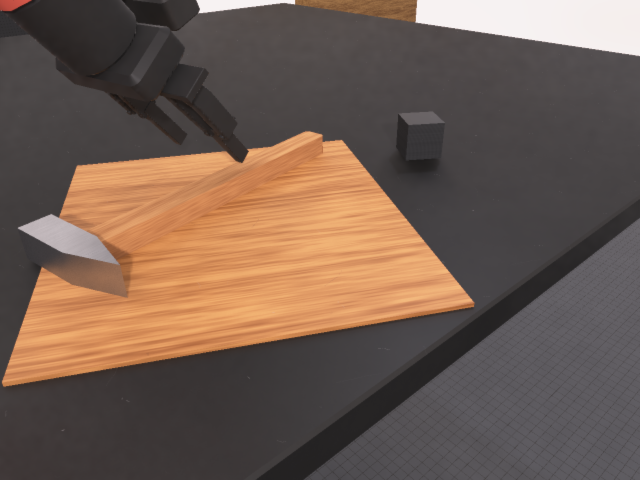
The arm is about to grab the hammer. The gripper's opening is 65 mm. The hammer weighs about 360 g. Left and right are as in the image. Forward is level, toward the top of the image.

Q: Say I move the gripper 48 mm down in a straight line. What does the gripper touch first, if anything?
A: The hammer
